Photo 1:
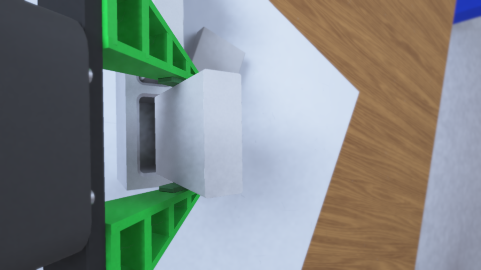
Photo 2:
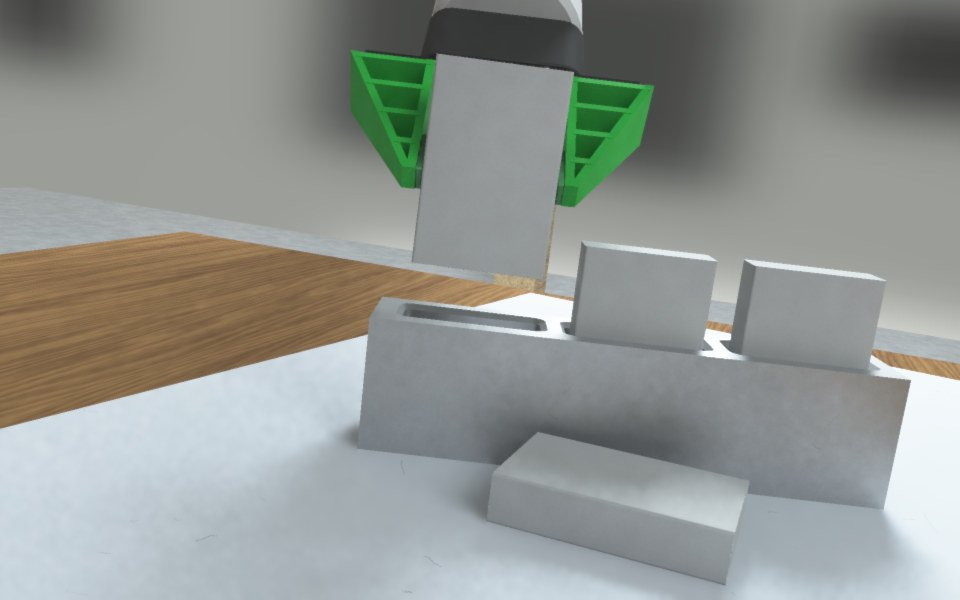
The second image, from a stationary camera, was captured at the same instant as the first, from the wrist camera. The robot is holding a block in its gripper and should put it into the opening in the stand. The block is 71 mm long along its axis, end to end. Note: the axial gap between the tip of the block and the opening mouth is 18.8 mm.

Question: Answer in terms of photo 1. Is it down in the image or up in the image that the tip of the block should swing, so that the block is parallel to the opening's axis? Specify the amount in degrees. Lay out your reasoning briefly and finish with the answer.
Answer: Tip at (168, 135)
50 mm back along its center line: (201, 134)
If it were straight, that would be at (202, 136)
The difference has a component of 1.9 px up in the image
At about 2.23 px/mm, that's 1.9 / 2.23 = 0.9 mm
Its back end leans asin(0.9 / 50) = 1° that way, so its tip points down in the image
Answer: 1° up
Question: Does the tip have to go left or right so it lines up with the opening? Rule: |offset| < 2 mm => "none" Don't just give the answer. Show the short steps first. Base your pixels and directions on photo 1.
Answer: Tip at (168, 135), opening at (155, 135)
Gap along the axis ≈ 18.8 mm
Pushed straight in, it lands at (160, 135)
Its miss has a component of 4.5 px right
Scale that way ≈ 1.51 px/mm
Offset = 4.5 / 1.51 = 3.0 mm
Answer: left
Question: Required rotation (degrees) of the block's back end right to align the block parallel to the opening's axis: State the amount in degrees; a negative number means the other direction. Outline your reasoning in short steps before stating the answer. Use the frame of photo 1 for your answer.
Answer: Tip at (168, 135)
50 mm back along its center line: (201, 134)
If it were straight, that would be at (202, 136)
The difference has a component of 1.1 px left
At about 2.06 px/mm, that's 1.1 / 2.06 = 0.5 mm
Its back end leans asin(0.5 / 50) = 1° that way, so its tip points right
Answer: 1
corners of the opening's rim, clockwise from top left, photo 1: (139, 95), (170, 98), (171, 171), (140, 174)
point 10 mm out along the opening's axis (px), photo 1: (160, 135)
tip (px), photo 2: (477, 267)
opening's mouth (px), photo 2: (472, 317)
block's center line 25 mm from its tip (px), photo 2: (487, 198)
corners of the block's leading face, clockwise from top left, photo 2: (414, 256), (541, 273), (543, 280), (411, 262)
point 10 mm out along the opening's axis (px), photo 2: (475, 290)
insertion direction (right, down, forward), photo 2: [-0.11, 0.97, 0.20]
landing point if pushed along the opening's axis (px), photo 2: (471, 318)
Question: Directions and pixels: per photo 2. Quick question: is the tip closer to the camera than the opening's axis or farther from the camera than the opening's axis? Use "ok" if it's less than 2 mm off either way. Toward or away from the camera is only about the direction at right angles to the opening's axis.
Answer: closer
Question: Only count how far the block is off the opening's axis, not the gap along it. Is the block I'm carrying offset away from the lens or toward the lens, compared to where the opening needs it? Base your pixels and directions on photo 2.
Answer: It's offset toward the lens.
